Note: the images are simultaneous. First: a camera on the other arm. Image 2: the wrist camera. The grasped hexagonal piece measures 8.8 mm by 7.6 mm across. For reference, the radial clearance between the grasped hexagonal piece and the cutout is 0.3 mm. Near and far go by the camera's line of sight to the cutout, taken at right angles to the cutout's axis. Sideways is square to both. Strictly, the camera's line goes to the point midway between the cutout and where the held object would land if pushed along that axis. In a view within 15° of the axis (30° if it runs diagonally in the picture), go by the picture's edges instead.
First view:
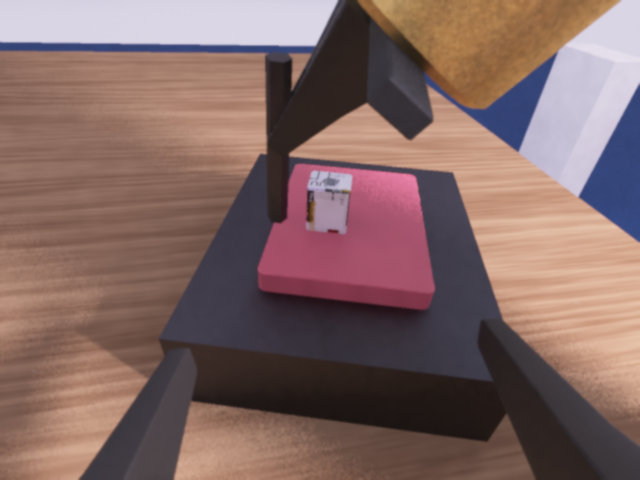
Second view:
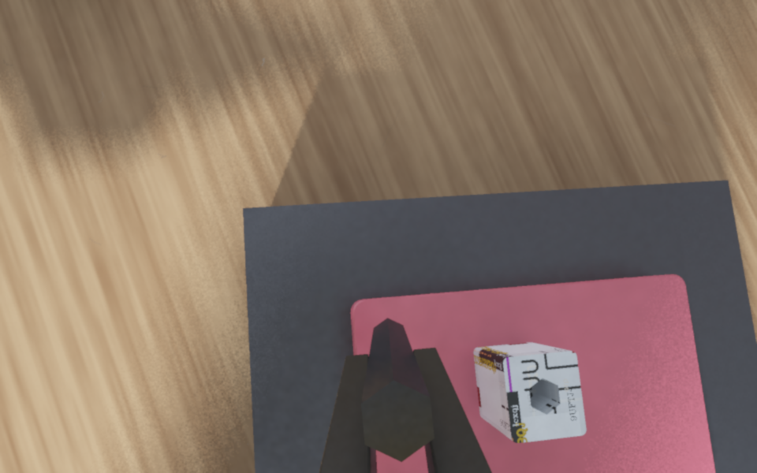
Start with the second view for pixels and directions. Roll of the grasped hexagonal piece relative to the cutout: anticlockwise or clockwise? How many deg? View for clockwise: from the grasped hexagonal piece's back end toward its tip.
Anticlockwise, 1 degree
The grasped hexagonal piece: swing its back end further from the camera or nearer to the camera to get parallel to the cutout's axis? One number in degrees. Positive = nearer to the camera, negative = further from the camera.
-5
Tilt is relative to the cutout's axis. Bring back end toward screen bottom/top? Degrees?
Toward screen top, 6°
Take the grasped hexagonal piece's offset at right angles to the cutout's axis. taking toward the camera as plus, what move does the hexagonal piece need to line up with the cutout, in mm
-45 mm
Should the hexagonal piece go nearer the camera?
No
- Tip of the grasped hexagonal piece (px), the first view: (277, 217)
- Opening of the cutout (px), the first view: (330, 181)
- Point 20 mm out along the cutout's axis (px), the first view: (333, 145)
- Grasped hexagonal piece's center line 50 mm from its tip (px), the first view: (278, 109)
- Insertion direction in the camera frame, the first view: [-0.05, 0.79, 0.61]
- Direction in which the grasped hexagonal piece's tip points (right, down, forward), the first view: [-0.08, 0.70, 0.71]
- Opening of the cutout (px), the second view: (544, 396)
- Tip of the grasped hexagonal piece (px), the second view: (389, 335)
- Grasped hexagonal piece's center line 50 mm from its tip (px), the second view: (393, 382)
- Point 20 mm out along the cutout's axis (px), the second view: (586, 415)
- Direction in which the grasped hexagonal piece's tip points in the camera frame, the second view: [0.02, 0.07, 1.00]
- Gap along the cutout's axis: 3 mm
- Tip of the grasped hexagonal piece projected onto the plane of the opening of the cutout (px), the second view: (387, 334)
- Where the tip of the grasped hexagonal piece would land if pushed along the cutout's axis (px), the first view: (277, 222)
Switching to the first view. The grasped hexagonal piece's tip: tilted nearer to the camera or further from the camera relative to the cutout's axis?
Further
